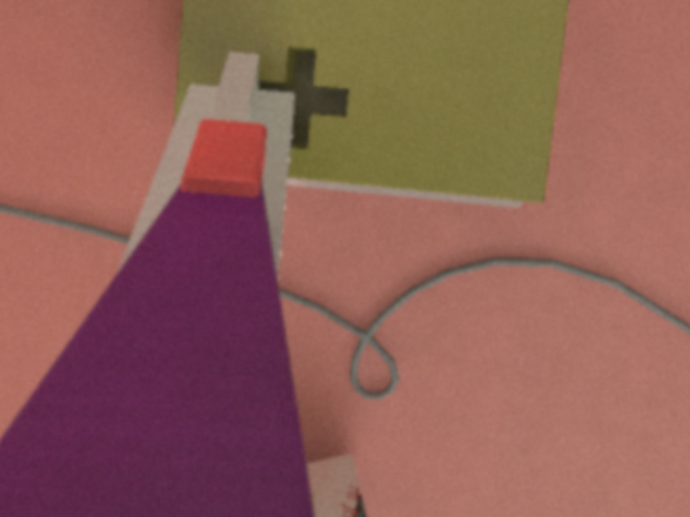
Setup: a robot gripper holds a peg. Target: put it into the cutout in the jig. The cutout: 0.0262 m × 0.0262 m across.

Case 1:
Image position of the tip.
(242,102)
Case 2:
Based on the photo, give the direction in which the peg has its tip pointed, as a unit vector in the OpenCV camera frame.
[-0.04, -0.47, 0.88]
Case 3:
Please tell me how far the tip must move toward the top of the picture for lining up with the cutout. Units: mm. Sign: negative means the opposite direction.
+1.0
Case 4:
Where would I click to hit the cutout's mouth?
(298,98)
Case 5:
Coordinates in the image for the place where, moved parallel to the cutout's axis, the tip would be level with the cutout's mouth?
(247,102)
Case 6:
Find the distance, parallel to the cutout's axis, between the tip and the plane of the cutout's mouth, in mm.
Unclear from nearly end-on: about 0 to 24 mm. A look from the side would help.
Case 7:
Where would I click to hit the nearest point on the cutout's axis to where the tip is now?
(294,98)
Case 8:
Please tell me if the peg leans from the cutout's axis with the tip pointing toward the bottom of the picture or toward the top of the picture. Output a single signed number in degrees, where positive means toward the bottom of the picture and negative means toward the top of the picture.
-21.2
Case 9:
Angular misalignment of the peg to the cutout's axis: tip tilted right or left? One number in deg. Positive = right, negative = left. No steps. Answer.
-3.5
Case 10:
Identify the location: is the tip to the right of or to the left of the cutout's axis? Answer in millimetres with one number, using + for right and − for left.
-13.4
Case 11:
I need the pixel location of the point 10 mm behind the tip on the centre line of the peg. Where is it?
(238,117)
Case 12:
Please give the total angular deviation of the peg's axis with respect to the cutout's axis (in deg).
21.5 degrees
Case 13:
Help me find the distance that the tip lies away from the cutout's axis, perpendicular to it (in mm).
13.5 mm
